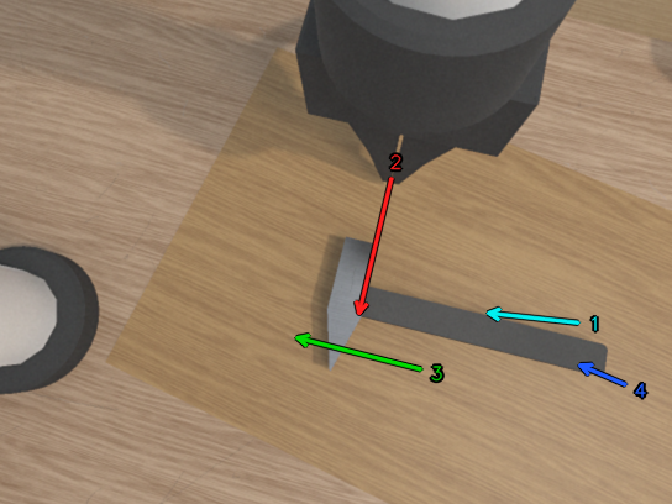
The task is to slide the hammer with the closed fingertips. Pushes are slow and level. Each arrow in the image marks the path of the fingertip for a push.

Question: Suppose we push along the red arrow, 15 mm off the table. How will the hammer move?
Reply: It slides along with almost no turn.
